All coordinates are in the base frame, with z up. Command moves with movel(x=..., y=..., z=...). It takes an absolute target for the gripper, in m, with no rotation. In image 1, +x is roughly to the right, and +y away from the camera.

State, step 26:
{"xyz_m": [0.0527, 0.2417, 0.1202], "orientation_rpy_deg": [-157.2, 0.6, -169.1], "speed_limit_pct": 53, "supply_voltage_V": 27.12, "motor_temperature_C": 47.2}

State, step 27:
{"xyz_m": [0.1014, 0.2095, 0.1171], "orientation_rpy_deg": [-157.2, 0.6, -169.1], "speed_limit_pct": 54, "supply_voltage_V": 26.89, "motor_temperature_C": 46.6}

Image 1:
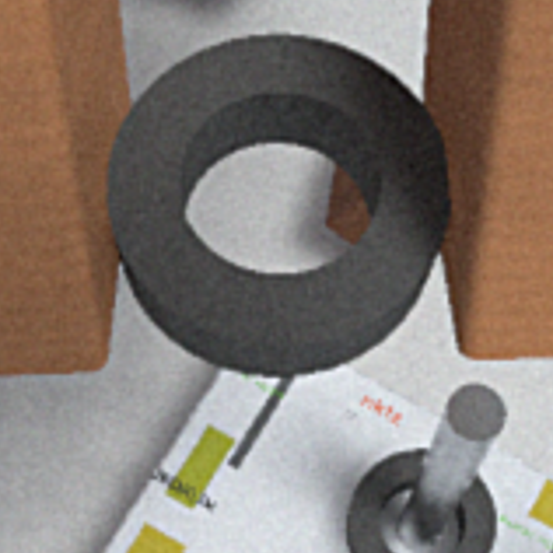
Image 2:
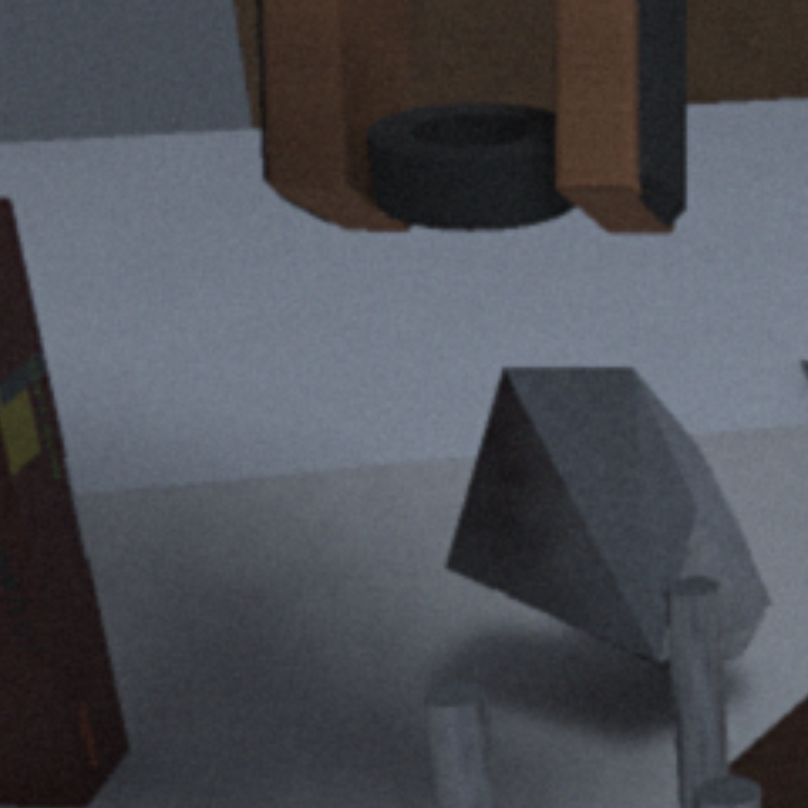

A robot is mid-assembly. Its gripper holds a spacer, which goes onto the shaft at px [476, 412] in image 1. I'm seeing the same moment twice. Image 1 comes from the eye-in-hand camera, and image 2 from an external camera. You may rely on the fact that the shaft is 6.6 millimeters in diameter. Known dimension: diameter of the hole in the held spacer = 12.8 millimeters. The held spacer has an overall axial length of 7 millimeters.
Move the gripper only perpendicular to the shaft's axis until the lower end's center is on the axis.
movel(x=0.1217, y=0.2138, z=0.1171)

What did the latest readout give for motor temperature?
46.6 C
